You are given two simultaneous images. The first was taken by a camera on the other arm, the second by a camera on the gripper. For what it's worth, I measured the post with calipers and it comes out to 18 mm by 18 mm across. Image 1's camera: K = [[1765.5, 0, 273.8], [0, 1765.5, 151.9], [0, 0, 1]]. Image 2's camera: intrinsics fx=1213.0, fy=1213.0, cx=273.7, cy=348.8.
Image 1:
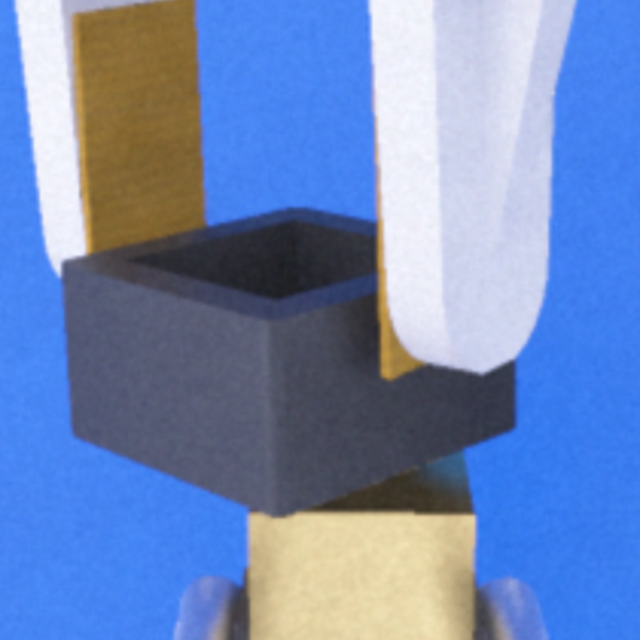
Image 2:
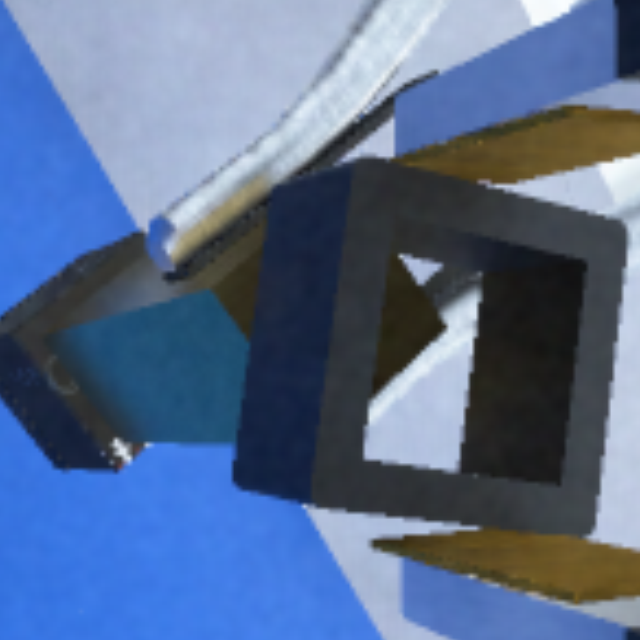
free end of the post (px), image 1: [359, 468]
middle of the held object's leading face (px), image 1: [292, 432]
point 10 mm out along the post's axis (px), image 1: [360, 355]
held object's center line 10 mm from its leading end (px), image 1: [288, 317]
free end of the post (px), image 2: [335, 309]
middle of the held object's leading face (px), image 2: [384, 356]
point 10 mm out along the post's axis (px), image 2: [391, 298]
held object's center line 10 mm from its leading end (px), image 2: [444, 355]
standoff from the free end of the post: 3.1 mm
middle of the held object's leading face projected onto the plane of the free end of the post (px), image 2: [367, 358]
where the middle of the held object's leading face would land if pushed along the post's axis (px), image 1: [292, 466]
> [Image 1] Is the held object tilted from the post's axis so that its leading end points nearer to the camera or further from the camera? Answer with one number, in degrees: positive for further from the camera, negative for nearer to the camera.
-3
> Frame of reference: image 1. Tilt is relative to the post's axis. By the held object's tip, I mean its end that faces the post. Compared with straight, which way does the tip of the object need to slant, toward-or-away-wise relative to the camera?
Away from the camera
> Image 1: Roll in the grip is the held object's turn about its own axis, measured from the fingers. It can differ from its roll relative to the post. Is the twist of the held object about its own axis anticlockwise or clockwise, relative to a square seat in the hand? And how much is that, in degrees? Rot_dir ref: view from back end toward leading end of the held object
10 degrees clockwise
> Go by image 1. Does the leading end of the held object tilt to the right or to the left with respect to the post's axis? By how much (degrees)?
2 degrees right
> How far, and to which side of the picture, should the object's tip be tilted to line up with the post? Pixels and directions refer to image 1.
2° to the left
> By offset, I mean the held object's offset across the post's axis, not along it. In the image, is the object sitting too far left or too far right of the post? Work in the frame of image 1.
Left
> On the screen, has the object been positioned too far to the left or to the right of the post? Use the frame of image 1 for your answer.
It has been positioned too far to the left.
